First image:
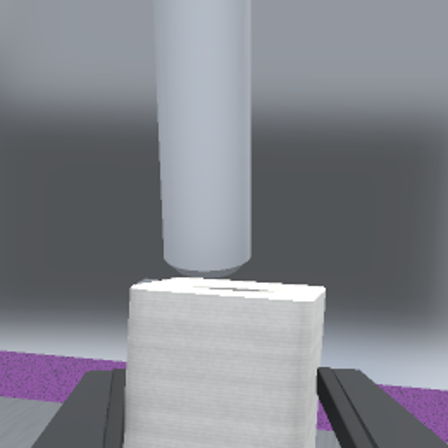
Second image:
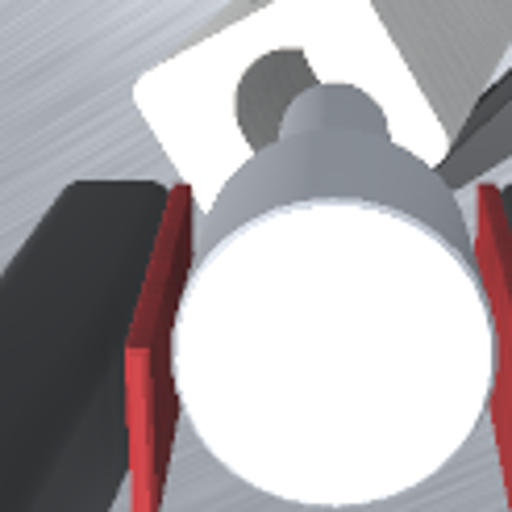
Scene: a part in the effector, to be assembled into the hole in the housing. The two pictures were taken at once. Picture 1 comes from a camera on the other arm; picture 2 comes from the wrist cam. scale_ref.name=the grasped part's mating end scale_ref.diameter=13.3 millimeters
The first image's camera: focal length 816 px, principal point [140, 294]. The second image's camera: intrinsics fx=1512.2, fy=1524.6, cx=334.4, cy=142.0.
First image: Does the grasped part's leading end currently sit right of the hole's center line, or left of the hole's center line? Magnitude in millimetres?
left, 4.3 mm
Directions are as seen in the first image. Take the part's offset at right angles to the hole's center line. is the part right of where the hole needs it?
no
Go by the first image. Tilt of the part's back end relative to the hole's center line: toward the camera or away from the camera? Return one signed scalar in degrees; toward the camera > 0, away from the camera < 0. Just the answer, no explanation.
19
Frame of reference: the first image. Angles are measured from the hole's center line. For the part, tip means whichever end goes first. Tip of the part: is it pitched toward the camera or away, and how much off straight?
Away, 19°
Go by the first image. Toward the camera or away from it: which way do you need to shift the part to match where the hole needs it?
Away
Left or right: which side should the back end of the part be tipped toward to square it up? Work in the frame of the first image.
Right
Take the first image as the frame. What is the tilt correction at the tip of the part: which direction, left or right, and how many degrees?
Left, 4°
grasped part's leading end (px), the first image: [207, 266]
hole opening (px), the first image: [234, 287]
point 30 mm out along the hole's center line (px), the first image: [245, 95]
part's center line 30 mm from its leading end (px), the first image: [203, 67]
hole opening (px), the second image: [296, 114]
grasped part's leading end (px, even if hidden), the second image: [334, 133]
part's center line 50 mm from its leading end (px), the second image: [334, 259]
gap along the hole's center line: 3.1 mm
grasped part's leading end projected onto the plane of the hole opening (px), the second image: [342, 123]
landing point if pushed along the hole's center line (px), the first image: [206, 287]
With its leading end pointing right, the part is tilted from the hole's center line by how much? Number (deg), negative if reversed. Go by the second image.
-17
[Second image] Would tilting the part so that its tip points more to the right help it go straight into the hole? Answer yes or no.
yes
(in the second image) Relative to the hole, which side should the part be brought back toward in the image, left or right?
Left
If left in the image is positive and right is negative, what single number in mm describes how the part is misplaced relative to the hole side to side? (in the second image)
-5.9 mm
